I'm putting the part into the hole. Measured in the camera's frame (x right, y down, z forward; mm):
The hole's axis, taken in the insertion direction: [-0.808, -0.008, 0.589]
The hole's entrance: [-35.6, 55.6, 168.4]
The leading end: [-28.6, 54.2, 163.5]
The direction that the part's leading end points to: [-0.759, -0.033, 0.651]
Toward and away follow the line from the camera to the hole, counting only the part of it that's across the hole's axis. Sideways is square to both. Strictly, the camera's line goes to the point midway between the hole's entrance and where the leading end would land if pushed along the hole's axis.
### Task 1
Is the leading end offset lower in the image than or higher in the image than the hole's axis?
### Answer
Higher
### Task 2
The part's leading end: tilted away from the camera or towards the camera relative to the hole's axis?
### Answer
Away
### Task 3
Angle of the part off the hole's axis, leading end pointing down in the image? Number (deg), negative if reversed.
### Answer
-3
